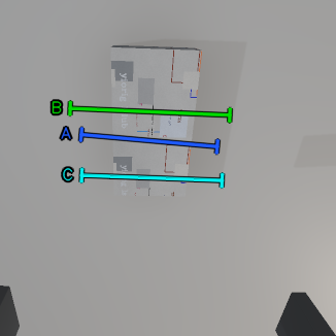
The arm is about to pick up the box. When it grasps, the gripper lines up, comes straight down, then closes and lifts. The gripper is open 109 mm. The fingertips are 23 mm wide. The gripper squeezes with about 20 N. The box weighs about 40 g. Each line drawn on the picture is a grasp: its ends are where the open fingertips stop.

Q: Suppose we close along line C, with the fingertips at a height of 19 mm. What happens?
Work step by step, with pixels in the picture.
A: Open fingertips: (81, 175) and (222, 180)
Way in: clear.
The fingers overlap it by 12 mm from their tips.
Width at the pads: 54 mm
Once gripped, the pads press on it head-on.
Weight: about 40 g
Center of mass: (151, 125), 40 mm horizontally from the middle of where it's gripped
The pads can hold that.
Answer: It's held firmly, and lifts cleanly.
